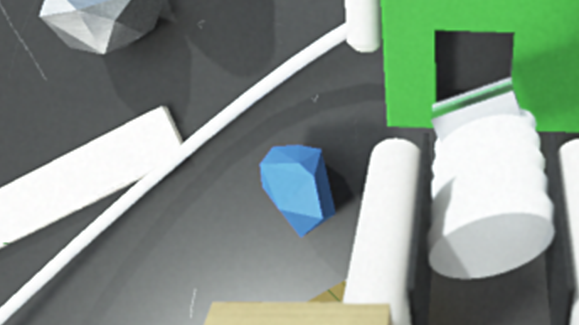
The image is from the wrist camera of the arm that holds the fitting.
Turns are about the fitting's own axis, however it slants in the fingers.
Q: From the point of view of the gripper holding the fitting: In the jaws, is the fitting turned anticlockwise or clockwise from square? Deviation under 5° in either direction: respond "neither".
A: anticlockwise
